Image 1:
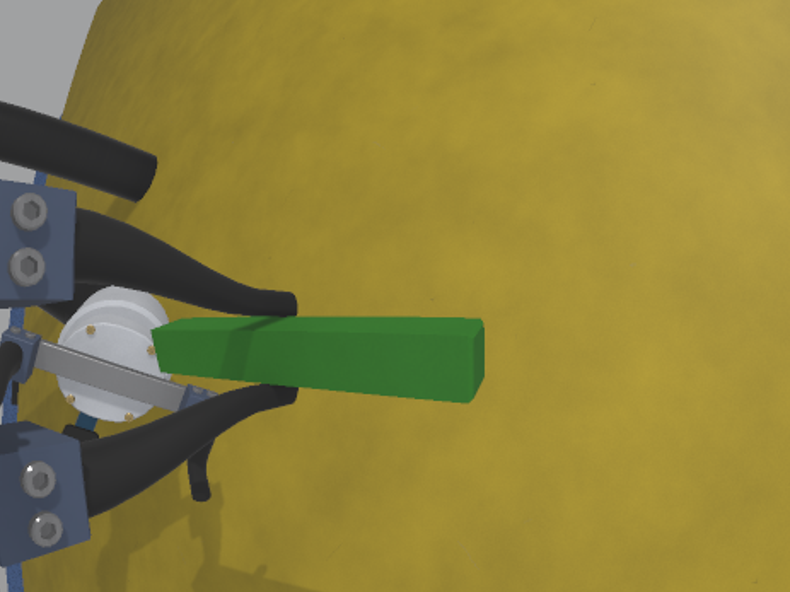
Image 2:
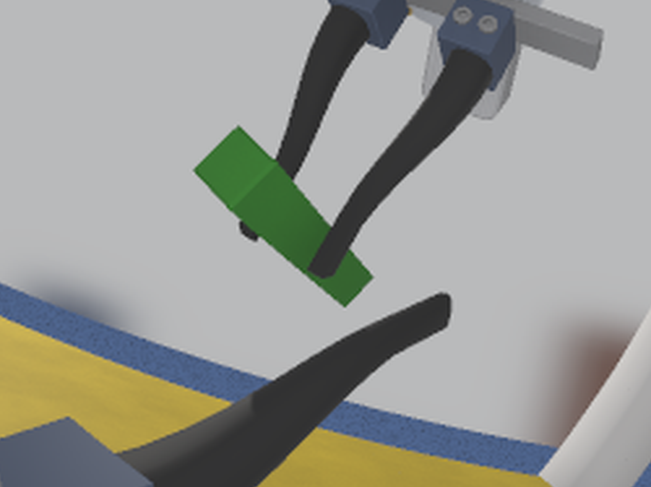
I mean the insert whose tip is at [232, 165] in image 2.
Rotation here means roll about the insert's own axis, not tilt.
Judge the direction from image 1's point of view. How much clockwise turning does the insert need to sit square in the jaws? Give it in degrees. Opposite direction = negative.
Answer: 15

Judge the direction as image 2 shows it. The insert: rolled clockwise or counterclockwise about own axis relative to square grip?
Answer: Clockwise

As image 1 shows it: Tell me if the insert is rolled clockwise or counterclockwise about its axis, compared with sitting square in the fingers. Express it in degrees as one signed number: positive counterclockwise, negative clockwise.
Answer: 15
